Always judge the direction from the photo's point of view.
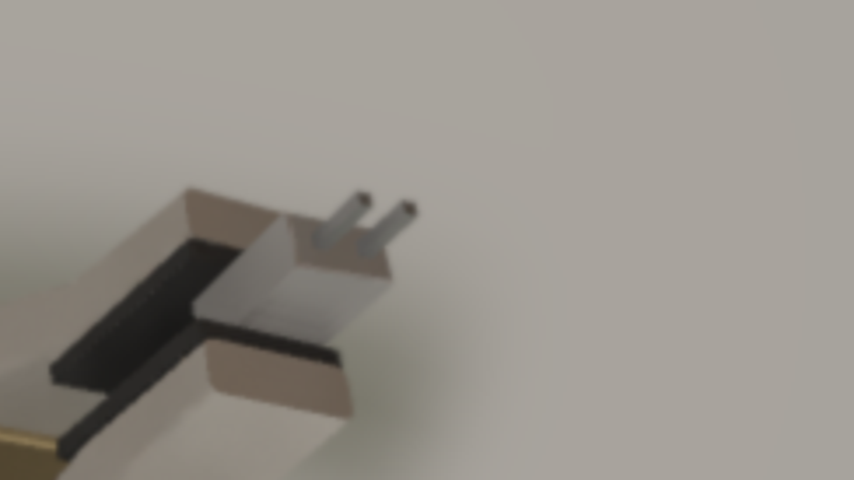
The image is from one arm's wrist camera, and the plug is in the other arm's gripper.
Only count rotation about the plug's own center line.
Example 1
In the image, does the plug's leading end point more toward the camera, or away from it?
toward
